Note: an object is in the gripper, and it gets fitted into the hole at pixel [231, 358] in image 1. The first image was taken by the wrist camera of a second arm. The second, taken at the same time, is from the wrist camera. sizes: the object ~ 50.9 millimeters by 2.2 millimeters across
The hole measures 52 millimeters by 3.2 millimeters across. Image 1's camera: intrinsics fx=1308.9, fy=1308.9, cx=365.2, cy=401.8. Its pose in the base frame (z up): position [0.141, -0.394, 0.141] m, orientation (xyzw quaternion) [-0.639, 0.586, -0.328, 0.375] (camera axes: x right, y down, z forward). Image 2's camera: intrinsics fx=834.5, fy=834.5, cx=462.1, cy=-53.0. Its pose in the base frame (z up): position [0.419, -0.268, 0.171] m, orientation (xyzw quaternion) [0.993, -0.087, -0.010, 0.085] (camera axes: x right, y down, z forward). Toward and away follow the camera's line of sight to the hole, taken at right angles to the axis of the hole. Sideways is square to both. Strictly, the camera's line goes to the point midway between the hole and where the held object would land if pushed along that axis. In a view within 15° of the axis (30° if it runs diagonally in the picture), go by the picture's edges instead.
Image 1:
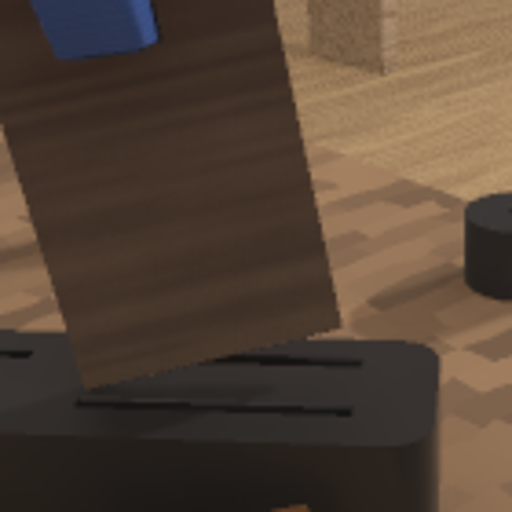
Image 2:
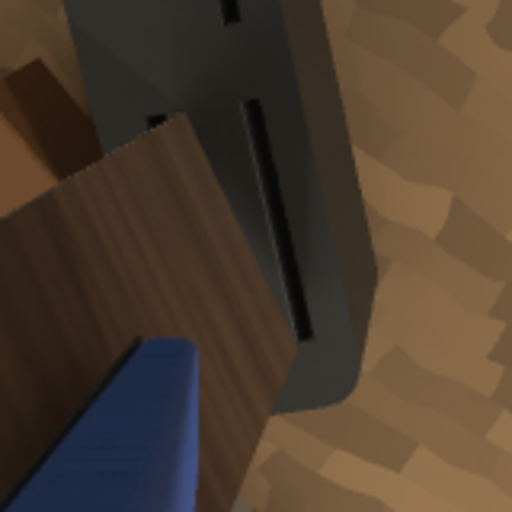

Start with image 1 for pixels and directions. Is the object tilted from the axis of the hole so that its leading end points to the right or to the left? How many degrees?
right, 9°
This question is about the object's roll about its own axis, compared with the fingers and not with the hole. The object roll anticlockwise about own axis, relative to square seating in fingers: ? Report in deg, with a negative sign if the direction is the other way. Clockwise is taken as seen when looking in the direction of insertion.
+26
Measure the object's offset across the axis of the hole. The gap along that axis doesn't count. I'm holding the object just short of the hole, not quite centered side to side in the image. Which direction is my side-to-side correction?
Rightward.
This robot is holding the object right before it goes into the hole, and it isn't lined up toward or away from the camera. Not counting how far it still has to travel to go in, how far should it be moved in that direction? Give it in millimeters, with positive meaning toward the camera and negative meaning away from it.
-6.4 mm
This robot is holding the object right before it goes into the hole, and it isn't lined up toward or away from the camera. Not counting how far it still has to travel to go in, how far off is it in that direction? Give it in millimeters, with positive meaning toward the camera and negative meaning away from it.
+6.4 mm
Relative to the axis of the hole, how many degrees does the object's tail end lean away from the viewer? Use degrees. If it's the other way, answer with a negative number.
+4
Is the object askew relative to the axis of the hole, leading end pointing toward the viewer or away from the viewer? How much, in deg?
toward, 4°
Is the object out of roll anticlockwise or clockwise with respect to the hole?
anticlockwise
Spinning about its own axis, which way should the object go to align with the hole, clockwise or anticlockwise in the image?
It should go clockwise.
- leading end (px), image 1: (214, 357)
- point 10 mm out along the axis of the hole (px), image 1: (227, 314)
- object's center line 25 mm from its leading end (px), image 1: (183, 237)
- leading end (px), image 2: (236, 231)
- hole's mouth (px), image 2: (278, 223)
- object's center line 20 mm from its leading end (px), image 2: (204, 271)
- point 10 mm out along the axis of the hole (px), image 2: (266, 250)
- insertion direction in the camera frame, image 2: [0.01, -0.17, 0.99]
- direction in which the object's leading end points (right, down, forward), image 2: [0.00, 0.00, 1.00]
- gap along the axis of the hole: 4.0 mm
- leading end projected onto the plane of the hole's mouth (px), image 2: (241, 221)
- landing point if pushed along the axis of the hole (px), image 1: (216, 375)
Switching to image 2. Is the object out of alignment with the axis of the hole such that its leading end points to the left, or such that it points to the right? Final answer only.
right
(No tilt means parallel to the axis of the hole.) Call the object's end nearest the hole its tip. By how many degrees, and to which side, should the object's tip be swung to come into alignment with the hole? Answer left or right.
4 degrees, left
